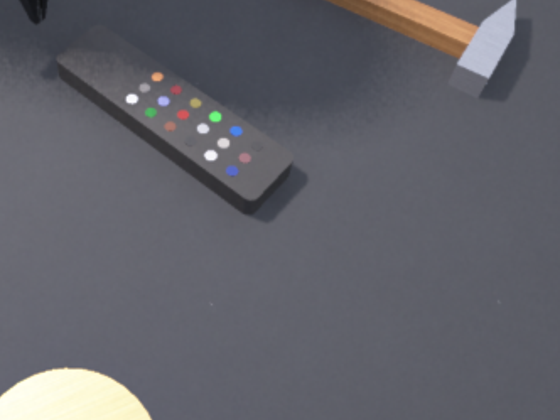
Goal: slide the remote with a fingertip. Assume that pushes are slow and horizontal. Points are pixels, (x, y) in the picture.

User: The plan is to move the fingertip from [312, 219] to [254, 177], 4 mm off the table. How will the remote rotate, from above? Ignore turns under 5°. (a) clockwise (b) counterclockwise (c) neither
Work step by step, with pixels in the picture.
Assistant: In the picture, it goes mostly left.
The center of mass is at [168, 113].
The push's line passes through the center of mass.
Pushing left, through the center of mass, slides it with almost no turn.
Answer: c
